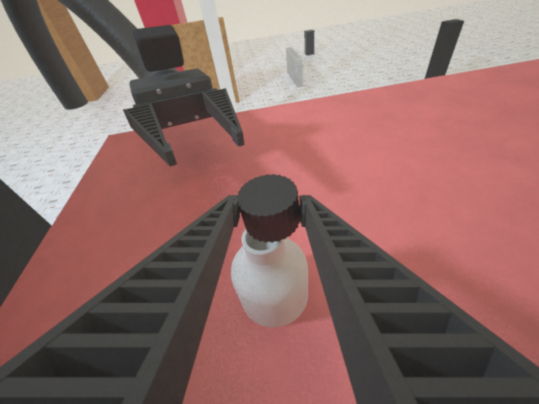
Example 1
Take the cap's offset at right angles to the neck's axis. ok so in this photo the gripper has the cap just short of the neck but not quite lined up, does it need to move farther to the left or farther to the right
farther to the left
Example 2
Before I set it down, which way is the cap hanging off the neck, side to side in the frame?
Right
